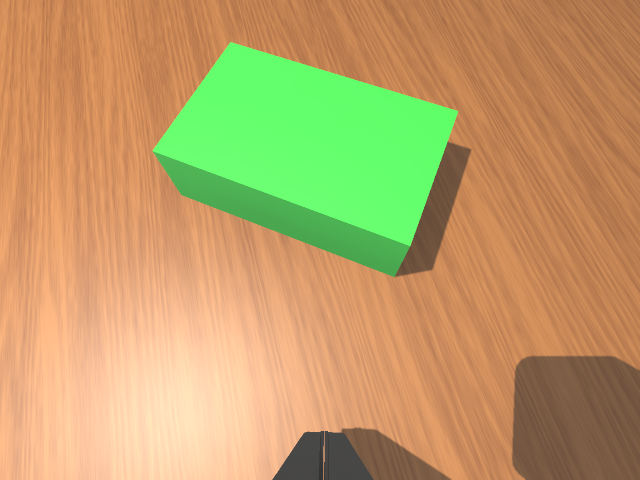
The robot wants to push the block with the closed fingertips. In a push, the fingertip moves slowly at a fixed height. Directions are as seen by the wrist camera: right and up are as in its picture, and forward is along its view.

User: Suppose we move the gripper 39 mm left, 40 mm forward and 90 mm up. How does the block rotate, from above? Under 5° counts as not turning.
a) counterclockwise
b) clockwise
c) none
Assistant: b

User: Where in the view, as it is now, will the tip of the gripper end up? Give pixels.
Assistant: [222, 157]
